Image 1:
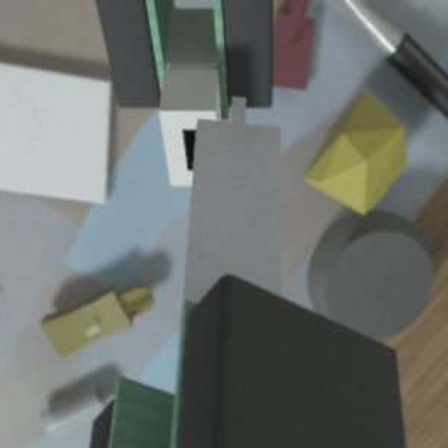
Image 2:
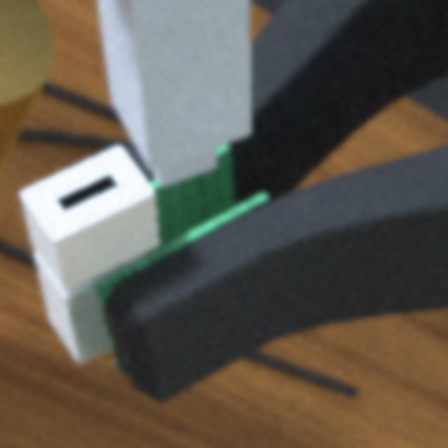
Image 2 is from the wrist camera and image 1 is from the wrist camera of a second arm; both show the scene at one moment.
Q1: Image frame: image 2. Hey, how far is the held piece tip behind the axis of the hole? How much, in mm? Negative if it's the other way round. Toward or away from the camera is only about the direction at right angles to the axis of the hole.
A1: -2.6

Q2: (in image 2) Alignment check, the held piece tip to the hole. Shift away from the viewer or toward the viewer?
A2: Away

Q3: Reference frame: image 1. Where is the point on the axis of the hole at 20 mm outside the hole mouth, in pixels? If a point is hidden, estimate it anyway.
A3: (183, 261)

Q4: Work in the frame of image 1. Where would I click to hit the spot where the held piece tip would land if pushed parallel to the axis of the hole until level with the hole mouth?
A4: (237, 94)

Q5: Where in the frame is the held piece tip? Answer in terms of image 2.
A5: (185, 172)

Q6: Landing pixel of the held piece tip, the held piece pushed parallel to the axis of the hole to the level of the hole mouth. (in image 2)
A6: (187, 202)

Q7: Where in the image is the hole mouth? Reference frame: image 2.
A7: (87, 192)

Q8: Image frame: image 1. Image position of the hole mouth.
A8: (192, 150)

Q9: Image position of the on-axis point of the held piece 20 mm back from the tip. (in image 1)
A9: (232, 241)

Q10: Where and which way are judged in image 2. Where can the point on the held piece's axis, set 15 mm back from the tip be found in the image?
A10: (176, 57)

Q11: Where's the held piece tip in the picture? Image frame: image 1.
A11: (237, 119)

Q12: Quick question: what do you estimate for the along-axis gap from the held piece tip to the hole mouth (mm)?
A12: 4.6 mm

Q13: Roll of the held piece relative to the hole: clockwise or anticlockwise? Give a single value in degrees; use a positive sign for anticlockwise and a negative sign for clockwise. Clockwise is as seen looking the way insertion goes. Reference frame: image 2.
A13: -7

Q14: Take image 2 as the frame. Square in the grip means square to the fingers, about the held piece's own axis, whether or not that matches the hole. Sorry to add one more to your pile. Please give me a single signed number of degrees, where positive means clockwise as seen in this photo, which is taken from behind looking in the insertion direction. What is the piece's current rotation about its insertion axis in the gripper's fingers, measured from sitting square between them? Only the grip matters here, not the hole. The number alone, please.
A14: -27

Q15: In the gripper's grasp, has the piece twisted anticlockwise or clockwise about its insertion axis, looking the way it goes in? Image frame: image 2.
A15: Anticlockwise

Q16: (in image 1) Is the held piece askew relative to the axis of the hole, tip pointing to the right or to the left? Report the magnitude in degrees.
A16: 0 degrees

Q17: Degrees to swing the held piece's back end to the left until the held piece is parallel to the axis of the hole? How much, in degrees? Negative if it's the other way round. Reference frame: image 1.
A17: 0

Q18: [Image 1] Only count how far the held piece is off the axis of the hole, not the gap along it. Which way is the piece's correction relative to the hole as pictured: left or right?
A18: Left
